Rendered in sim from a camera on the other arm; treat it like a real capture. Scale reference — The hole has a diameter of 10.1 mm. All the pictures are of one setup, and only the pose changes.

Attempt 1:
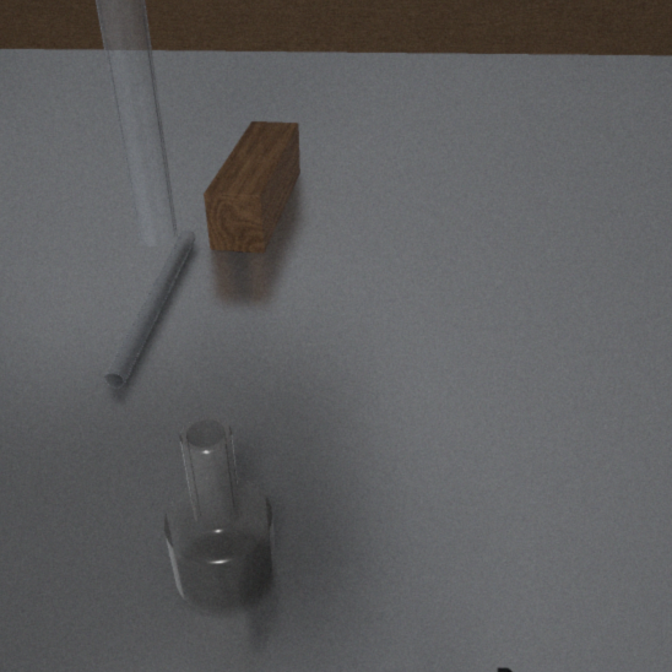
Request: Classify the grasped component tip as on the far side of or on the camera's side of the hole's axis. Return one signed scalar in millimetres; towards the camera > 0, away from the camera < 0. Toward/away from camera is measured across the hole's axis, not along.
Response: -3

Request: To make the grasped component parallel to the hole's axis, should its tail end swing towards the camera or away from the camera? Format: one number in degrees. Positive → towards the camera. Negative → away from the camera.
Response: 0

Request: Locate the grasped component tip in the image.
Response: (158, 237)

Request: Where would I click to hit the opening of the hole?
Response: (205, 433)

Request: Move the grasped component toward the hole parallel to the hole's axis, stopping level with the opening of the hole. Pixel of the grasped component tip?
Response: (189, 427)

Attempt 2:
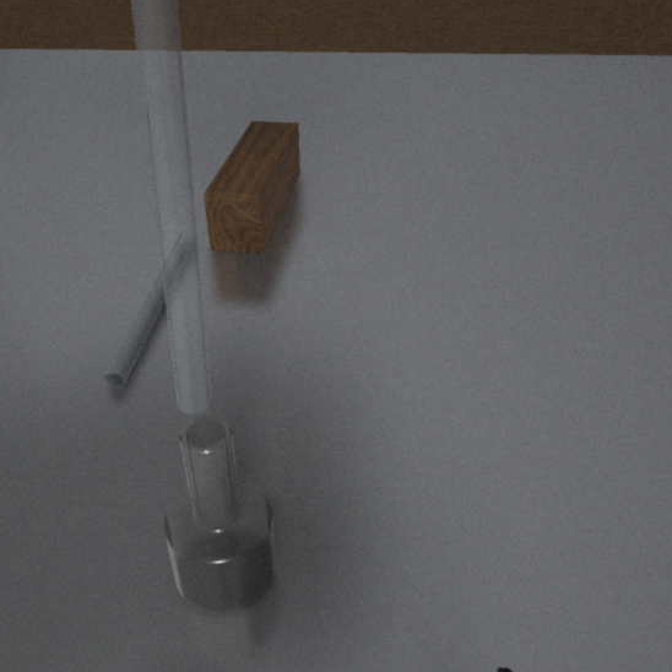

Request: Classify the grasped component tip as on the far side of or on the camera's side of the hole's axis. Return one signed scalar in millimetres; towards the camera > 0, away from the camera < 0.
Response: -2

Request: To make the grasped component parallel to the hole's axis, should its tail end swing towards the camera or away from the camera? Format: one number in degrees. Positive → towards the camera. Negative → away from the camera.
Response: 5

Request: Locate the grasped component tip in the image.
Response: (194, 403)

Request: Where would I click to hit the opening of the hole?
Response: (205, 433)

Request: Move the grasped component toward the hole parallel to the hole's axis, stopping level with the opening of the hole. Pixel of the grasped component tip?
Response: (198, 428)
